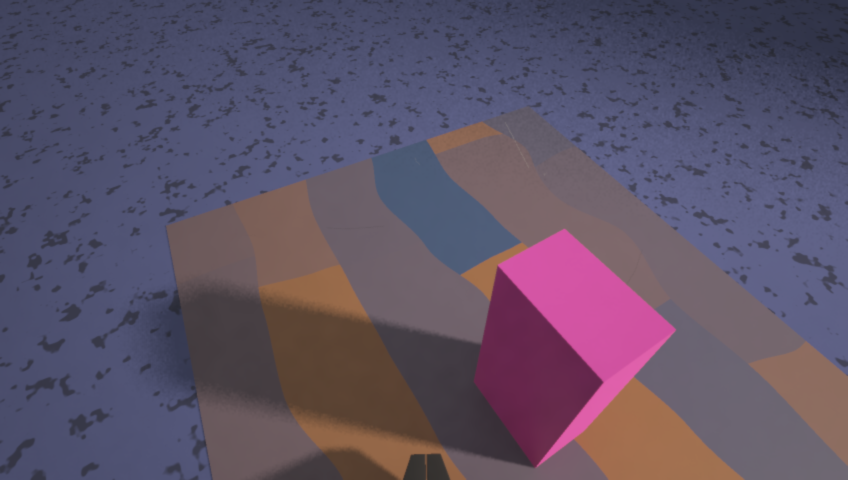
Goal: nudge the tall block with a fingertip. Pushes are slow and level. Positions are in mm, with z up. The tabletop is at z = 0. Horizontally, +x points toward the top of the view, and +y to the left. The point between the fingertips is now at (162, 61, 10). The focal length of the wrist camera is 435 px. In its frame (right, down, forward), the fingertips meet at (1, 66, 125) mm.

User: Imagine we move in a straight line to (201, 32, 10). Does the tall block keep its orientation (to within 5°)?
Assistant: No.
